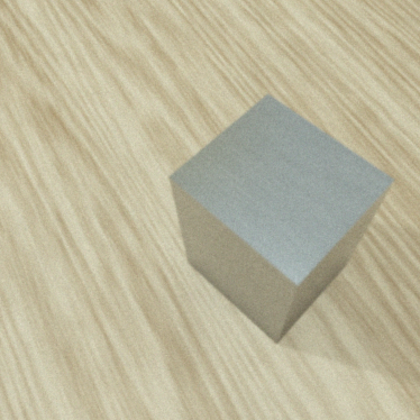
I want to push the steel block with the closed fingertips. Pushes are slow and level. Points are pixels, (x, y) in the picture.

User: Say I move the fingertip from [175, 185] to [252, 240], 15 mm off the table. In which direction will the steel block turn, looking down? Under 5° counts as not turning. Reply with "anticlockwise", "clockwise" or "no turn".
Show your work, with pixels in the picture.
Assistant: In the picture, it goes mostly right.
The center of mass is at [272, 229]. Projected to the push's height, it's at [269, 251].
The push's line passes through the center of mass.
Pushing right, through the center of mass, slides it with almost no turn.
Answer: no turn
